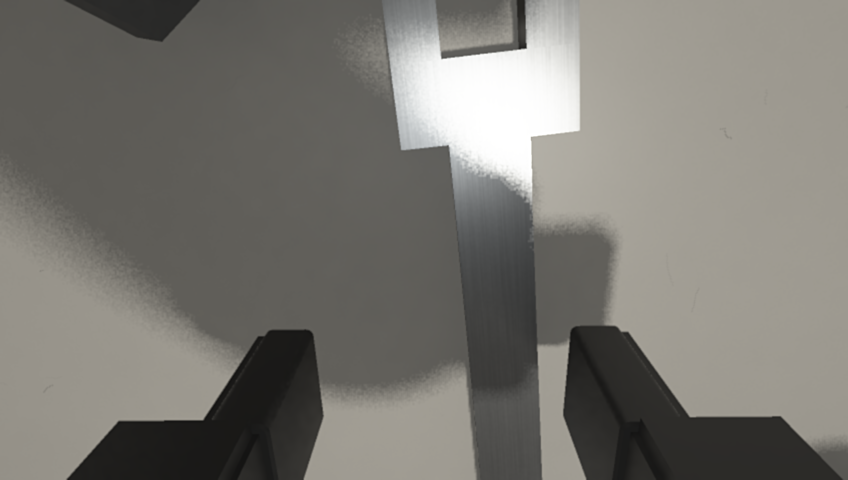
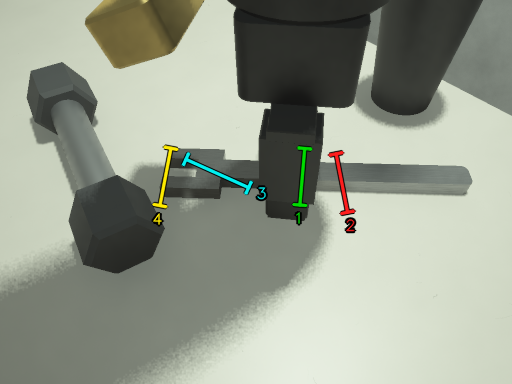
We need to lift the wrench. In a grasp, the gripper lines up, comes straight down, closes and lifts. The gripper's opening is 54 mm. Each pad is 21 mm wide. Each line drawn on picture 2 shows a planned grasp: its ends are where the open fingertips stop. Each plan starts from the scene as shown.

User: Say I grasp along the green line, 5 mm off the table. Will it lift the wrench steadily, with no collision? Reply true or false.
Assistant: true

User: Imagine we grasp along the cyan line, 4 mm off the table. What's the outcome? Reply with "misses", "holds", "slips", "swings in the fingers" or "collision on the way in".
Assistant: collision on the way in

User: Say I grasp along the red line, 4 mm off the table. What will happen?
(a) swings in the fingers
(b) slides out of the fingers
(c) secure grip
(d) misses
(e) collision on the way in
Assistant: c
